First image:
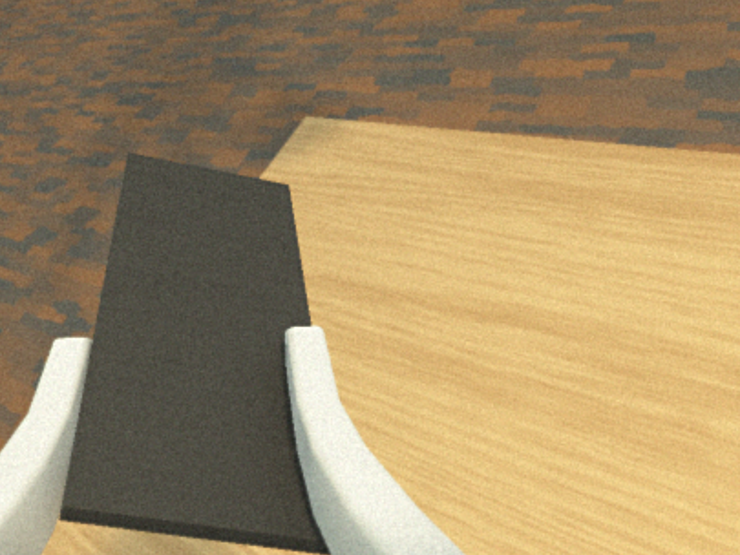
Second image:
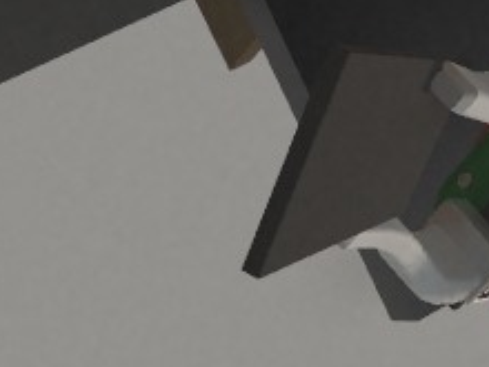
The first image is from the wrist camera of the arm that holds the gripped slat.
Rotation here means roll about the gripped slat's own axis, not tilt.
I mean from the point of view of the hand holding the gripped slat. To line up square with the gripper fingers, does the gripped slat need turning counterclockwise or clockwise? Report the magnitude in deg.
Counterclockwise, 17°
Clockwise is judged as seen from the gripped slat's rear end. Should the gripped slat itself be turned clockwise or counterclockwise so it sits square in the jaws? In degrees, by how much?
Counterclockwise, 17°
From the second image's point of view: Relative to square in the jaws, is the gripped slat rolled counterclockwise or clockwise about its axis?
Counterclockwise
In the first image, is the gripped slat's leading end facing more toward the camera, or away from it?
Away
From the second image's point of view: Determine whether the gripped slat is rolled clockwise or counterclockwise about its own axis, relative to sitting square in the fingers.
Counterclockwise
